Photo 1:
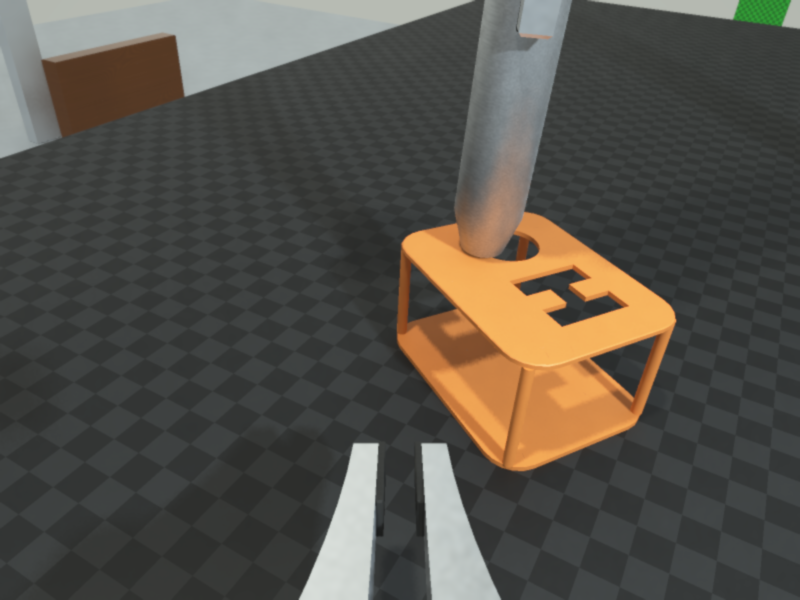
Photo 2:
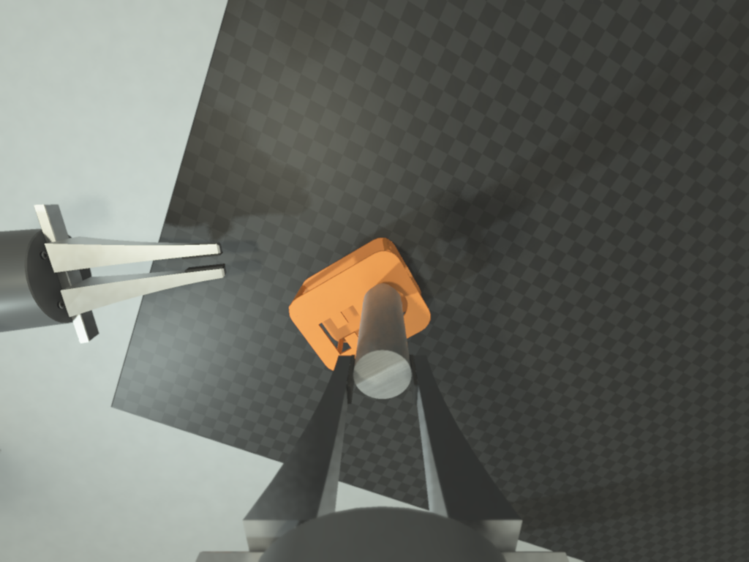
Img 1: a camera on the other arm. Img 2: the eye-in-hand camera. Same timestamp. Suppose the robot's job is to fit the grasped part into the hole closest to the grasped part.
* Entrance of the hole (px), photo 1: x=506, y=244
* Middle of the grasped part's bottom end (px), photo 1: x=481, y=246
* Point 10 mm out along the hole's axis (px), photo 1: x=509, y=224
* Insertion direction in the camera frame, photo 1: [-0.05, 0.82, 0.57]
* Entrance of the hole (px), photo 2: x=390, y=306
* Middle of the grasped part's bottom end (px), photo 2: x=382, y=294
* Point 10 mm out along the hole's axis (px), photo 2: x=390, y=311
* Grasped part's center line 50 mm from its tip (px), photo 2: x=382, y=322
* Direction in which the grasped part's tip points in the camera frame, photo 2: [0.00, -0.35, 0.94]
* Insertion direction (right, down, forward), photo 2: [-0.04, -0.32, 0.95]
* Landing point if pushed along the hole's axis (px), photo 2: x=382, y=293
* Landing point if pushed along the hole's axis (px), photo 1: x=481, y=249

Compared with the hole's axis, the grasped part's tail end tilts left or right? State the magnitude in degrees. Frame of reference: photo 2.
Left, 2°

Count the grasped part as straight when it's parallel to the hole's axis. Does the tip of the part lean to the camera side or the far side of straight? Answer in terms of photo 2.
It leans to the camera side, by 2°.

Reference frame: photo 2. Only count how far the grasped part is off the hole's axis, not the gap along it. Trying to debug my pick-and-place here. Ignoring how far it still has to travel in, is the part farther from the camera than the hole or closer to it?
Closer

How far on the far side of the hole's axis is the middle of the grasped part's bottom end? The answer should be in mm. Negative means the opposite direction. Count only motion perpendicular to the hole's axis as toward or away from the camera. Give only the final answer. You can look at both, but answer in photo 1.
-8.3

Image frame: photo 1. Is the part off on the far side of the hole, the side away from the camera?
No
